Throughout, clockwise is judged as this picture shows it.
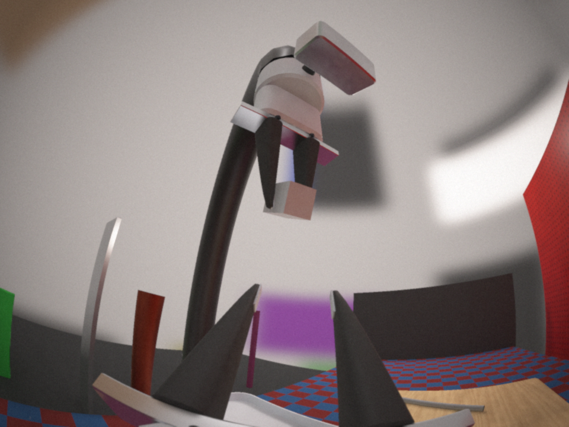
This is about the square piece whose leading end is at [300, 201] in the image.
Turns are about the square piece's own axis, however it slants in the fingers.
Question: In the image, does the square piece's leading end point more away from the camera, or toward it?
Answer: toward
